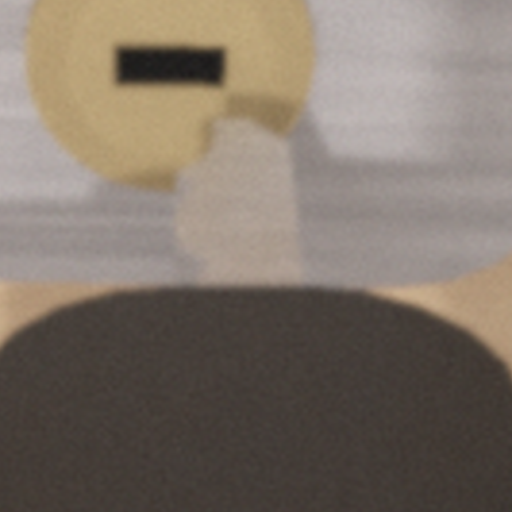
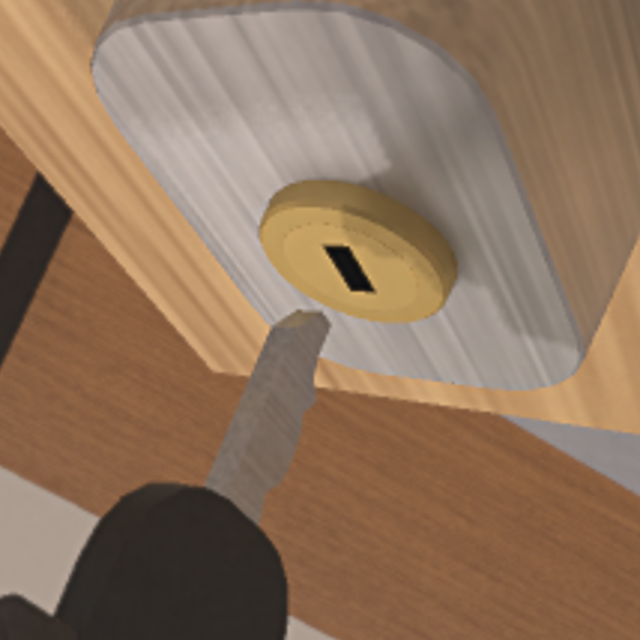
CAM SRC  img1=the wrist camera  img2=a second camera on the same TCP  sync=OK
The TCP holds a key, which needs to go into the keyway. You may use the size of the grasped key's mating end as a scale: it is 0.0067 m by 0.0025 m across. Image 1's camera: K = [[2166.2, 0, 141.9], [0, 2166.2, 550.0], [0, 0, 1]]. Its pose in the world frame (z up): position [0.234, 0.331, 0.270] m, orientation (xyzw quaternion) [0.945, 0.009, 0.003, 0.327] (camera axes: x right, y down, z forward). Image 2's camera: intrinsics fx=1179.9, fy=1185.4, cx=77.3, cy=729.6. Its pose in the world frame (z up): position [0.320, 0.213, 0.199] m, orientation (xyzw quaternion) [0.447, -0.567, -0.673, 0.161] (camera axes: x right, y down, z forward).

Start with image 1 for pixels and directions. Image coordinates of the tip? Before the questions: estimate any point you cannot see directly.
(230, 137)

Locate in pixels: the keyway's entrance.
(169, 65)

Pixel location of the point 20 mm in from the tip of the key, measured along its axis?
(239, 328)

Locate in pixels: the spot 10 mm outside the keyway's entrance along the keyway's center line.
(171, 141)

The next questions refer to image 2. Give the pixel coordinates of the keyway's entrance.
(349, 268)

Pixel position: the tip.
(314, 317)

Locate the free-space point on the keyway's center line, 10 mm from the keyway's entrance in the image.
(303, 369)

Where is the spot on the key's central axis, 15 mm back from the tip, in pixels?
(247, 476)

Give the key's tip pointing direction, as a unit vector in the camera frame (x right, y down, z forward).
[0.39, -0.92, 0.06]

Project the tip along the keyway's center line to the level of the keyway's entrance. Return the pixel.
(347, 244)

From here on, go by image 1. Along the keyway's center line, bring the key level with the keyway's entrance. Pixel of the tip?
(226, 85)

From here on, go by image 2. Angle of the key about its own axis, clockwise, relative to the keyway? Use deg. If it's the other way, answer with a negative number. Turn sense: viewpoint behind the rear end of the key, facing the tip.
-1

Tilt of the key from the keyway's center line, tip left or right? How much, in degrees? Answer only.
2 deg left

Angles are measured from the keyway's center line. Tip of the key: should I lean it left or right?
Right.

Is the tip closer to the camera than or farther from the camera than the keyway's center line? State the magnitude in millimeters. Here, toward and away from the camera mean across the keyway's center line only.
3.6 mm closer

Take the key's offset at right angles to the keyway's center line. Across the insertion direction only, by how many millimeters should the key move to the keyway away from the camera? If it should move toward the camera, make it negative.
+3.6 mm

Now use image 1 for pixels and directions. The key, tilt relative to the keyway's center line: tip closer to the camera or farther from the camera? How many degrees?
2 deg closer

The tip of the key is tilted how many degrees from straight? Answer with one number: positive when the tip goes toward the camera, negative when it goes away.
+2°

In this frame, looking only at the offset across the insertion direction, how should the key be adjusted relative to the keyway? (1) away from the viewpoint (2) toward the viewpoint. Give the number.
2
